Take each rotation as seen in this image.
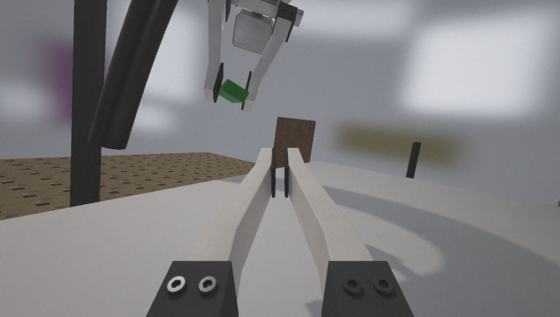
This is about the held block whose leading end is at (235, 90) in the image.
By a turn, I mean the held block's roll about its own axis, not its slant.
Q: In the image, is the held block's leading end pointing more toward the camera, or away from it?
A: toward
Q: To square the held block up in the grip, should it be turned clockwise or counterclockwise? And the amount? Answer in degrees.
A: 15.6° counterclockwise
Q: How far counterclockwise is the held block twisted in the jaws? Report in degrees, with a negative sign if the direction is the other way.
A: -15.6
